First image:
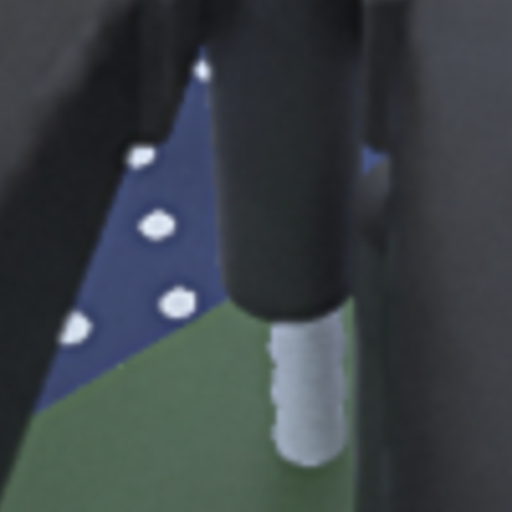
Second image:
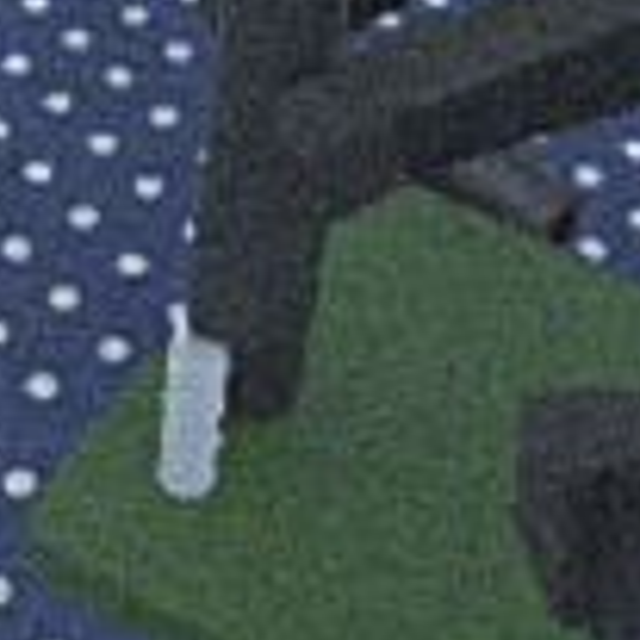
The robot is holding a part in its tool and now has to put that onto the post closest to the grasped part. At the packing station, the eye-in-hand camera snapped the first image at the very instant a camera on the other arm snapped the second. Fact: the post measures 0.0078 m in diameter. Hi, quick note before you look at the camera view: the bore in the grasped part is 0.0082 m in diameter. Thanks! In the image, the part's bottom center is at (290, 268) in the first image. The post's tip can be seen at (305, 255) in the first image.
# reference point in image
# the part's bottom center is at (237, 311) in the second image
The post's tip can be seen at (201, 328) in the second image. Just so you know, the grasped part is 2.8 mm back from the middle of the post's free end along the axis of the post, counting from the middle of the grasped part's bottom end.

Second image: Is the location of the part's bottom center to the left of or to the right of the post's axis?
right
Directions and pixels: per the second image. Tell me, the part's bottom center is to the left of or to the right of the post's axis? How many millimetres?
right, 4.2 mm
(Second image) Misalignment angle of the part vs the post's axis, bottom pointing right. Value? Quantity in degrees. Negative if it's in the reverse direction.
-1
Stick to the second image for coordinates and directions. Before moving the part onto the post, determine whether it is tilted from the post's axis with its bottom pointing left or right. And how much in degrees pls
left, 1°
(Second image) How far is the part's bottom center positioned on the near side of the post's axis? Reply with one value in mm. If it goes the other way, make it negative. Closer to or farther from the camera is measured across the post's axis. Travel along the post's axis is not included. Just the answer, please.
-0.8
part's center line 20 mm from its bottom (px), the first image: (287, 119)
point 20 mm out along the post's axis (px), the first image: (300, 105)
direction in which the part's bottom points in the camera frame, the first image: [-0.01, 0.78, 0.63]
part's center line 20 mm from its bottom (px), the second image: (256, 187)
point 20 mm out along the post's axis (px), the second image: (214, 208)
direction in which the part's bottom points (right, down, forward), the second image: [-0.11, 0.69, 0.72]
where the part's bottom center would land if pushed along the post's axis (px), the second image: (235, 327)
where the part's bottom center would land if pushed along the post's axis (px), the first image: (291, 288)
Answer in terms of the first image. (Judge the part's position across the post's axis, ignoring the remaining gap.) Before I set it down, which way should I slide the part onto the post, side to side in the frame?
Right
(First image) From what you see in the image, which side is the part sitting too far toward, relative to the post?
The left
